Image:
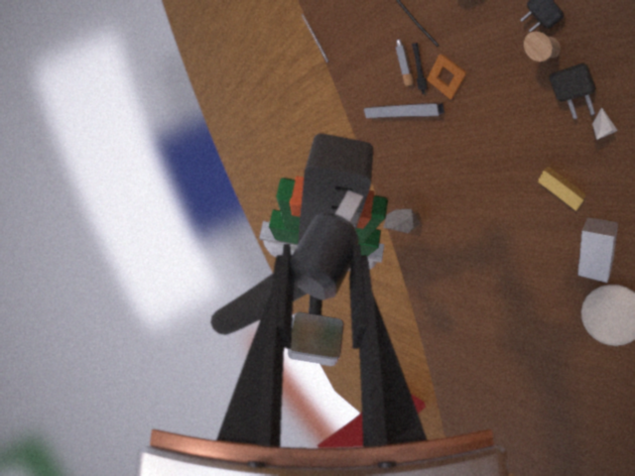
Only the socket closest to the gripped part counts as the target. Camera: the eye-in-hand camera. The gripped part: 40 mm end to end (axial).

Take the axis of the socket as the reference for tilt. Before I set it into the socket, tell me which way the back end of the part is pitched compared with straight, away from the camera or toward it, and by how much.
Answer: Away from the camera by 9°
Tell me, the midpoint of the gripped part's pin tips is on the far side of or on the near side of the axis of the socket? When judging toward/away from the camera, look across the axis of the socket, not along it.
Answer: Near side
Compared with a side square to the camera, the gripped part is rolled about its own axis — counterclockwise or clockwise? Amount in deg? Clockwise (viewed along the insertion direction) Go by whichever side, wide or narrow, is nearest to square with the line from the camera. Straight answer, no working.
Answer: Counterclockwise, 12°
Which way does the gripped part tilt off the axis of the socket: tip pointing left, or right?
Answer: Right
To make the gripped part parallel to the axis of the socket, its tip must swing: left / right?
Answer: Left
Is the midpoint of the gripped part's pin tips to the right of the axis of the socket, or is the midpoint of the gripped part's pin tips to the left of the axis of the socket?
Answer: Right
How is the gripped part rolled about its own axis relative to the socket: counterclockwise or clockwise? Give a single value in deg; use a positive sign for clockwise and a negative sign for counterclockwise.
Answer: -7
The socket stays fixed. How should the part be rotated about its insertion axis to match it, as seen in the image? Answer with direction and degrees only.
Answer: clockwise 7 degrees
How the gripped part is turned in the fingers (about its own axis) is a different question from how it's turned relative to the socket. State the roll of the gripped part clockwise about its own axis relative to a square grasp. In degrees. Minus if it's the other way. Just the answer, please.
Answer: -3
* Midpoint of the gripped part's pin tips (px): (355, 202)
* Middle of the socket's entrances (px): (341, 199)
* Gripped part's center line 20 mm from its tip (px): (333, 242)
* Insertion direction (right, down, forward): [0.15, -0.81, 0.56]
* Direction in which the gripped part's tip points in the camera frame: [0.46, -0.81, 0.38]
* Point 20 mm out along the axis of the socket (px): (335, 238)
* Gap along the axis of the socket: 2 mm
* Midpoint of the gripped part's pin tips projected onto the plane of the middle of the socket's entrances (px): (355, 198)
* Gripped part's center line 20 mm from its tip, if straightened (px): (350, 242)
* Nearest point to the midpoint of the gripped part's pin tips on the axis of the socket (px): (341, 203)
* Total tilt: 20°
